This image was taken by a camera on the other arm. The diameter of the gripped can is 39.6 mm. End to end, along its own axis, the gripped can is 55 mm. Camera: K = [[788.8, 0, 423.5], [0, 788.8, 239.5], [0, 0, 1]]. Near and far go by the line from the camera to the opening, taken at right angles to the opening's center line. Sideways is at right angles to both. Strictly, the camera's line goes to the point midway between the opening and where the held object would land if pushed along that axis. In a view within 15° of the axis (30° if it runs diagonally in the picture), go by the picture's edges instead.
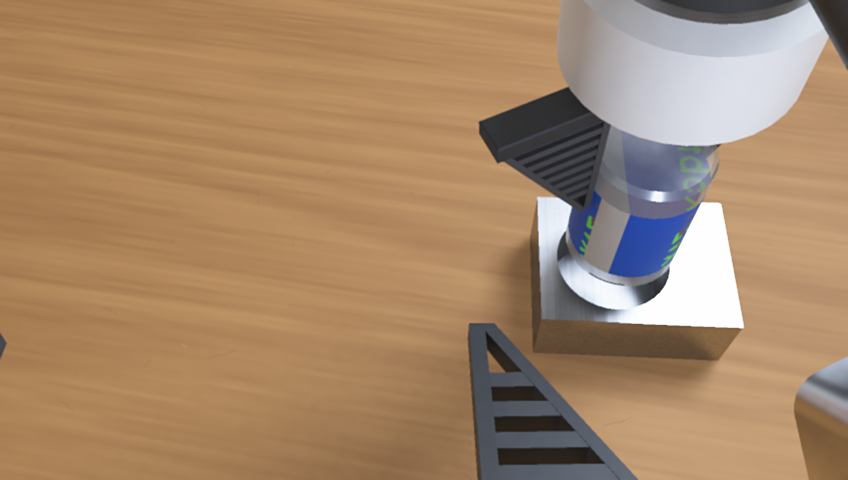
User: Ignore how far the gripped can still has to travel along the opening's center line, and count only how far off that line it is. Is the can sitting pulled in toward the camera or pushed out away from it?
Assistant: Pushed out away from the camera, 1 mm.

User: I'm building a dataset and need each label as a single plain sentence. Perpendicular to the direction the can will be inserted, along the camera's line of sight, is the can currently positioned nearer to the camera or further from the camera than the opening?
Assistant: It is positioned further from the camera.
